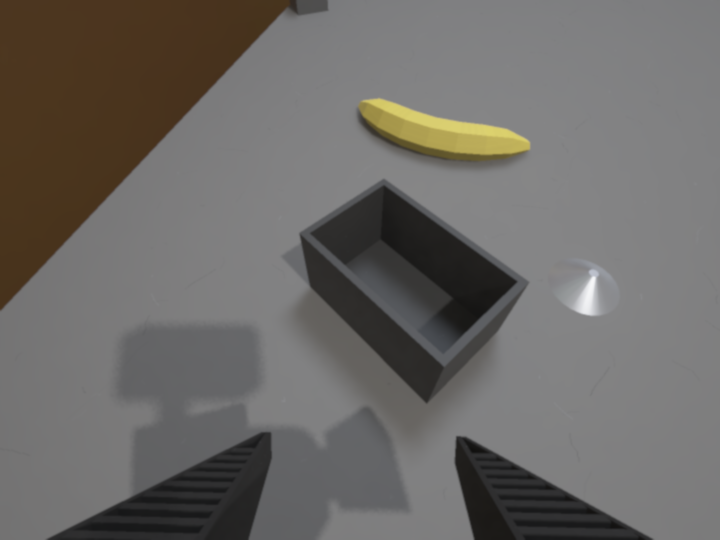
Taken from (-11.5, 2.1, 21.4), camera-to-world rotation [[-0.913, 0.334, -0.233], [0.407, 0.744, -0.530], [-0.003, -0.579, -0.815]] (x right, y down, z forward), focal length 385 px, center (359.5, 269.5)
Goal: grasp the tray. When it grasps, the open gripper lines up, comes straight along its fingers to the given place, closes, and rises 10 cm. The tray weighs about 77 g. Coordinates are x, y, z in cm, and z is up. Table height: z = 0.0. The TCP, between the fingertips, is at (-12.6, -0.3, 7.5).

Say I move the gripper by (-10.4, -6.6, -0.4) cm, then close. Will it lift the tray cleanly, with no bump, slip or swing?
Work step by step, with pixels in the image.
Open fingertips: (437, 223) and (561, 225)
Their height above the table: 7.1 cm
Way in: clear.
Between the pads: nothing. They close 1.9 cm short of it.
Answer: No

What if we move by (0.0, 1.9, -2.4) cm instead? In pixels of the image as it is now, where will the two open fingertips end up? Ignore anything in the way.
(299, 512) and (470, 516)

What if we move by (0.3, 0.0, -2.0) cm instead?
(273, 460) and (436, 464)

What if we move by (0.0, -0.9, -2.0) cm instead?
(275, 433) and (432, 437)

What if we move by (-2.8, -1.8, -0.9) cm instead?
(331, 373) and (486, 376)

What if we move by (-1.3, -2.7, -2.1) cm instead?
(293, 379) and (438, 382)

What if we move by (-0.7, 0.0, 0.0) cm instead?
(291, 435) and (473, 440)

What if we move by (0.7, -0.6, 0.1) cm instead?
(245, 434) and (427, 438)
